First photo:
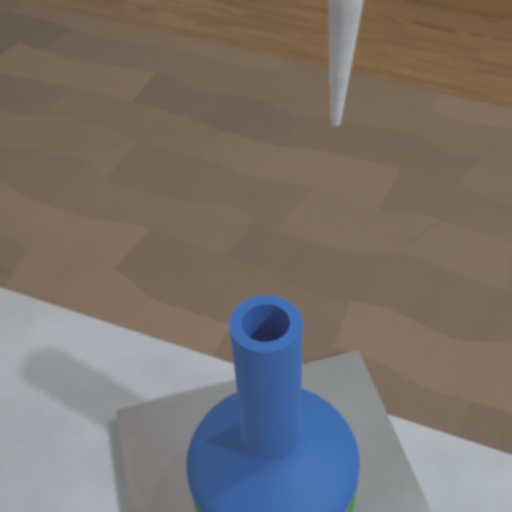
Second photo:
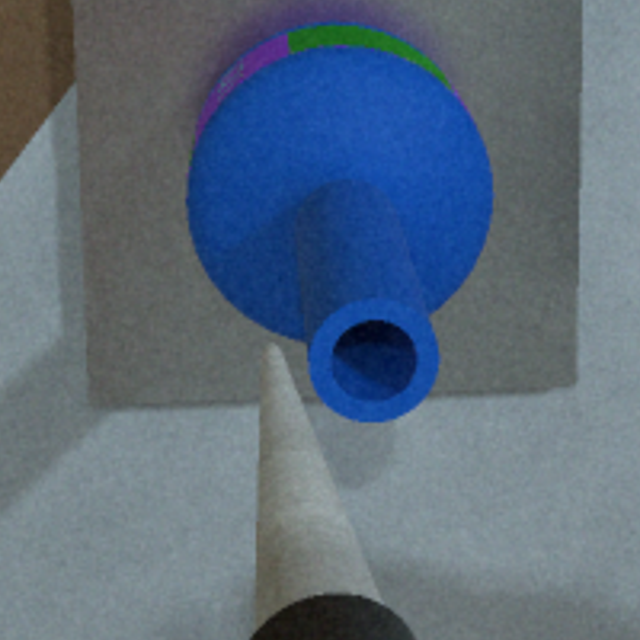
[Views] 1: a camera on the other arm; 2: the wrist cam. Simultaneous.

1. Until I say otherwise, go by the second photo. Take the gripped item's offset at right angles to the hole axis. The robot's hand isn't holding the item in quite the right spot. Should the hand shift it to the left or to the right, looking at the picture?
It should shift it to the right.
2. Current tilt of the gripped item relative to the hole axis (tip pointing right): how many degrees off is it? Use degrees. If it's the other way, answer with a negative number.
-3.2
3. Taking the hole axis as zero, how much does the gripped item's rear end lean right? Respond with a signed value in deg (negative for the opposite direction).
3.2
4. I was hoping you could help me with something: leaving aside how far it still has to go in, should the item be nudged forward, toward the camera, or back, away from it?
back
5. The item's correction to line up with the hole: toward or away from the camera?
Away
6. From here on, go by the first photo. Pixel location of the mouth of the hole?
[265, 322]
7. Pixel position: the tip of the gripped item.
[335, 122]
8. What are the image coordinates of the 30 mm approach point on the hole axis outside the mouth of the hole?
[261, 233]
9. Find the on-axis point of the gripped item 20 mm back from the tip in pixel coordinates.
[342, 35]
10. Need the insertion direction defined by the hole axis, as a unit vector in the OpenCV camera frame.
[0.02, 0.64, 0.77]
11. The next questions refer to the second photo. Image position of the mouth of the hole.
[374, 361]
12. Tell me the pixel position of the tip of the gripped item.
[271, 353]
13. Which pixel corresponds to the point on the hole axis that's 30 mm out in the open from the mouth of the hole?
[396, 469]
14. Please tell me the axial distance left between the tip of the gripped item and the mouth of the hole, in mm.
43 mm
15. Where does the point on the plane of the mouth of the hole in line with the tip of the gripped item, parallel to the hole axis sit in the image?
[265, 218]
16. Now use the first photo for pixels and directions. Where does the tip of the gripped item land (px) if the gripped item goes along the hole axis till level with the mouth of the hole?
[327, 264]
